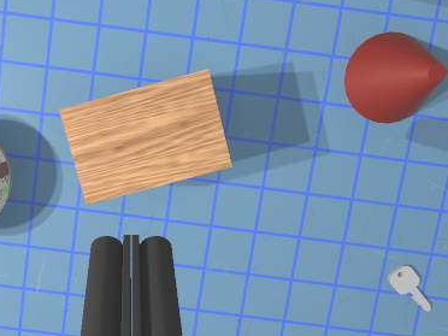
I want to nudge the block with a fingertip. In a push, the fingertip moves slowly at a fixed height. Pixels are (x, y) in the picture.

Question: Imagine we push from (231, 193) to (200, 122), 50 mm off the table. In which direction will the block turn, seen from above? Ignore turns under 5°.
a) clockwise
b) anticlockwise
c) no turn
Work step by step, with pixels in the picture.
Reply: In the picture, it goes mostly up.
The center of mass is at (144, 134).
The push's line passes right of the center of mass.
Pushing up, right of the center of mass, turns it counterclockwise.
Answer: b
